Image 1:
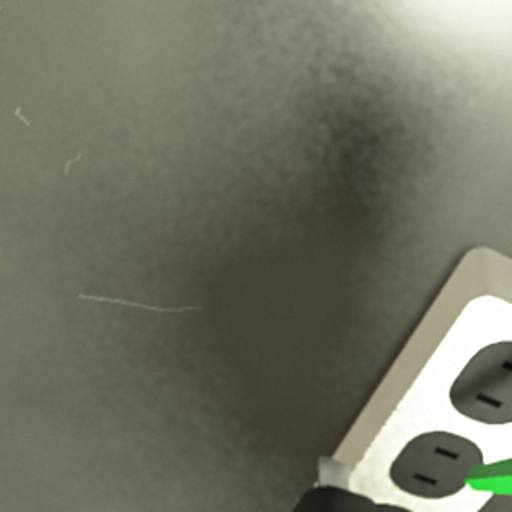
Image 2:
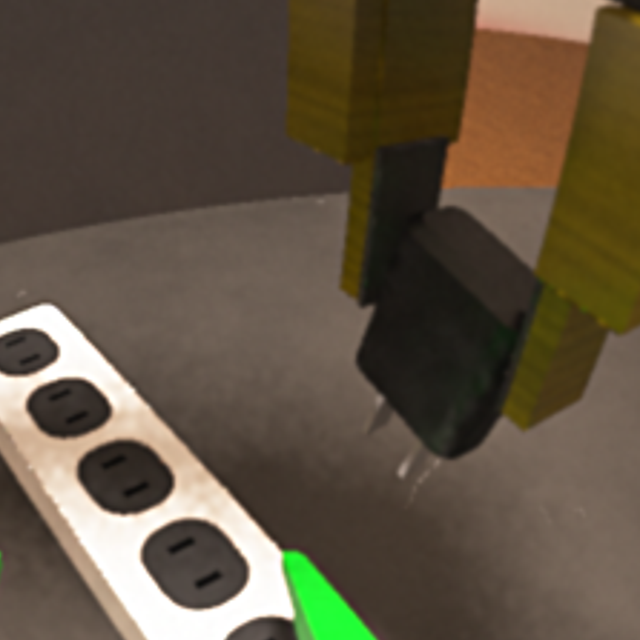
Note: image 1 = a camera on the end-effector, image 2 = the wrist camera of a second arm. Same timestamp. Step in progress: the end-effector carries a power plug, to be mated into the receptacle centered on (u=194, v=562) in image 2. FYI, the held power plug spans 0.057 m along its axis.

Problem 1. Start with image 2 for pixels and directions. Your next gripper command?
Swing the power plug's tail end 8° to the left and 9° further from the camera, pivoting on its tip. Move the power plug 42.5 mm to the left and 10.9 mm nearer to the camera. Then push it straight in.
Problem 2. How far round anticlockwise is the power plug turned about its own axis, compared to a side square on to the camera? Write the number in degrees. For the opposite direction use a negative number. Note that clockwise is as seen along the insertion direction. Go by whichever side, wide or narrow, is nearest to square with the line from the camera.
-27
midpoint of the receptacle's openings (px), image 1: [435, 466]
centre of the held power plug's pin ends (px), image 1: [322, 483]
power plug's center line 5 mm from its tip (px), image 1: [321, 499]
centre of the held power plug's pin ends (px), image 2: [391, 449]
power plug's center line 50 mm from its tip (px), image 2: [476, 284]
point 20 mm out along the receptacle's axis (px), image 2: [193, 510]
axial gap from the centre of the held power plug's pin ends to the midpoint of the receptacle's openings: 37.0 mm
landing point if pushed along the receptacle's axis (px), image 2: [364, 551]
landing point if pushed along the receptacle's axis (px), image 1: [341, 370]
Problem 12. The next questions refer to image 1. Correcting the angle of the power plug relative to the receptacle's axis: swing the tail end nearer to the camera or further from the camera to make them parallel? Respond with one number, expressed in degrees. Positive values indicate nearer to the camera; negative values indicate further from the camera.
-11
